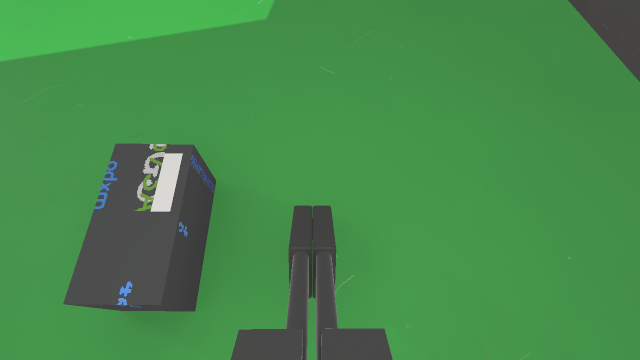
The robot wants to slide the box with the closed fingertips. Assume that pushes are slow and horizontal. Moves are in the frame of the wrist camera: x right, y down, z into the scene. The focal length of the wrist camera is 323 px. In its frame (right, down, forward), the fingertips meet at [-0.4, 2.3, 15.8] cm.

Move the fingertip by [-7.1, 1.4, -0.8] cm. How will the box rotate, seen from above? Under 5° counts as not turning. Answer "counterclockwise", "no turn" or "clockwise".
clockwise

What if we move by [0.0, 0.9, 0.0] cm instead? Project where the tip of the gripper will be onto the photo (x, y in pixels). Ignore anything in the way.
[312, 244]
